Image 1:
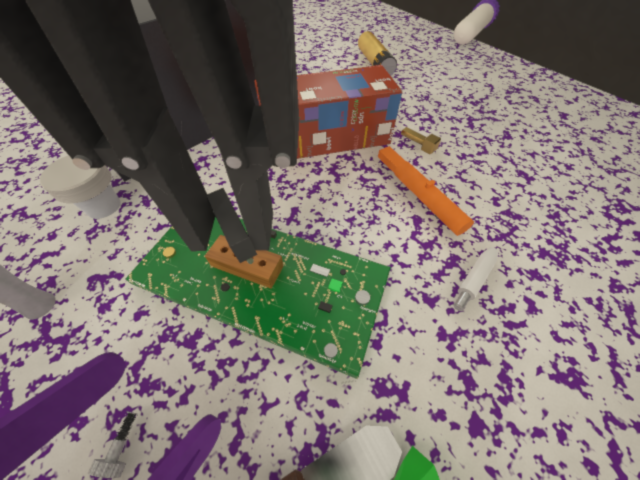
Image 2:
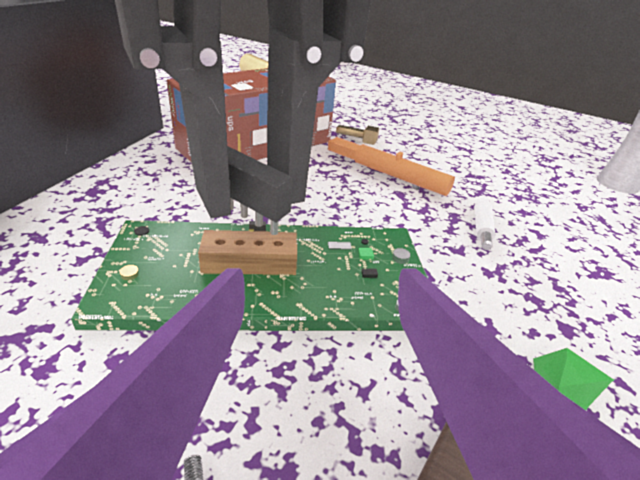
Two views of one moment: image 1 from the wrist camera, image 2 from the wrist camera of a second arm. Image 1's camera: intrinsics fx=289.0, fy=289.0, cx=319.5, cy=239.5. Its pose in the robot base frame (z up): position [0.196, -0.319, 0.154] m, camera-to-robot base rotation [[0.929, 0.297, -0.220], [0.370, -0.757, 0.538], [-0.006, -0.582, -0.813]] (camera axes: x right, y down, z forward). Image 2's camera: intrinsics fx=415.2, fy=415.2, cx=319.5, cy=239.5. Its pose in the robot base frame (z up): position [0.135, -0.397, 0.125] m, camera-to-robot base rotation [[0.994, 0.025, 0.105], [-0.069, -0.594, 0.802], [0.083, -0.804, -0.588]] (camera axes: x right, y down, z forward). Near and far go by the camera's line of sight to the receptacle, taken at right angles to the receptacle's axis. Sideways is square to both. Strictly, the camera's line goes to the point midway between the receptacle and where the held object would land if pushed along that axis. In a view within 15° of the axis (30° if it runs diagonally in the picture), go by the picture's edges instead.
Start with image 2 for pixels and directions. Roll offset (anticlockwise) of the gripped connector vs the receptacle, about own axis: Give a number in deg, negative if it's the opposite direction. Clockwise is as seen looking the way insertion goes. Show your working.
Across its lower end, its midline runs from (228, 206) to (276, 234)
Matched to the receptacle, that would run from (218, 219) to (284, 220)
So it's rolled about 39° clockwise
Answer: -39
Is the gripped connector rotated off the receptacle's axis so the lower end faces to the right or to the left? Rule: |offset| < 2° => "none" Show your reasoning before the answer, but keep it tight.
Lower end at (251, 220)
20 mm back along its center line: (250, 179)
If it were straight, that would be at (250, 176)
The difference has a component of 0.5 px to the left
At about 2.67 px/mm, that's 0.5 / 2.67 = 0.2 mm
Its upper end leans asin(0.2 / 20) = 1° that way, so its lower end points to the right
Answer: none
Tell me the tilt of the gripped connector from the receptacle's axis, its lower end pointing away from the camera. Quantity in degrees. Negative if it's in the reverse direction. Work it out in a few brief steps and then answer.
Lower end at (251, 220)
20 mm back along its center line: (250, 179)
If it were straight, that would be at (250, 176)
The difference has a component of 2.4 px nearer to the camera
At about 1.25 px/mm, that's 2.4 / 1.25 = 1.9 mm
Its upper end leans asin(1.9 / 20) = 5° that way, so its lower end points further from the camera
Answer: 5
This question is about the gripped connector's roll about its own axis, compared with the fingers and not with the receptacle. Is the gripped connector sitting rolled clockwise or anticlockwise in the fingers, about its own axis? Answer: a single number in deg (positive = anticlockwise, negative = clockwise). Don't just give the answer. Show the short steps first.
Across its lower end, its midline runs from (228, 206) to (276, 234)
Square in the fingers, that would run from (241, 201) to (262, 240)
So it's rolled about 29° anticlockwise
Answer: 29
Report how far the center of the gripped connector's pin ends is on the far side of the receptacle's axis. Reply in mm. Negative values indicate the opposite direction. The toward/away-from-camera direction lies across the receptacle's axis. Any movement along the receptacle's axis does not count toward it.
1.7
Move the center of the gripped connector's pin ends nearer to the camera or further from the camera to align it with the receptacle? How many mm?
nearer, 1.7 mm
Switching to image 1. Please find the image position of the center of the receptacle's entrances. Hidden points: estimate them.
(243, 255)
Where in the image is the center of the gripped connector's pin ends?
(242, 243)
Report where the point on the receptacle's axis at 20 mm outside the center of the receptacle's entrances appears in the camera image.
(234, 234)
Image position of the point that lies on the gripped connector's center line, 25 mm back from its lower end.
(226, 216)
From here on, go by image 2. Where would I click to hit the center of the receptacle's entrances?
(249, 242)
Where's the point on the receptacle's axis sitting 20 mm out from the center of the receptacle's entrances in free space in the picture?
(248, 201)
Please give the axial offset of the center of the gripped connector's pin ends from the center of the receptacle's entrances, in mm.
10.0 mm
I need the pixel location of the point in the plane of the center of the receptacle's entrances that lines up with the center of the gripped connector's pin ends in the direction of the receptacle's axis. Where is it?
(252, 239)
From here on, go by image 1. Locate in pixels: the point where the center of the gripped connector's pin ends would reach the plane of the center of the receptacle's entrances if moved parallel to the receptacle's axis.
(246, 254)
